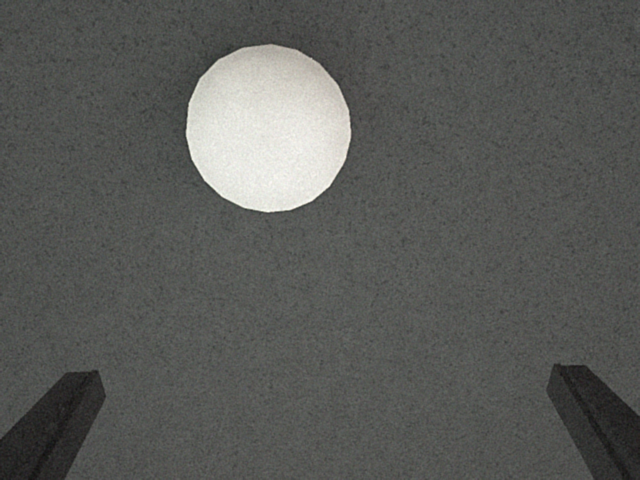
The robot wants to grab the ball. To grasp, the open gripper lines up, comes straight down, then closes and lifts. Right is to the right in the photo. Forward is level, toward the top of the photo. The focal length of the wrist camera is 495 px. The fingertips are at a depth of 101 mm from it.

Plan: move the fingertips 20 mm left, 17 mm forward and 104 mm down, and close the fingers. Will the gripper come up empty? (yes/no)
yes
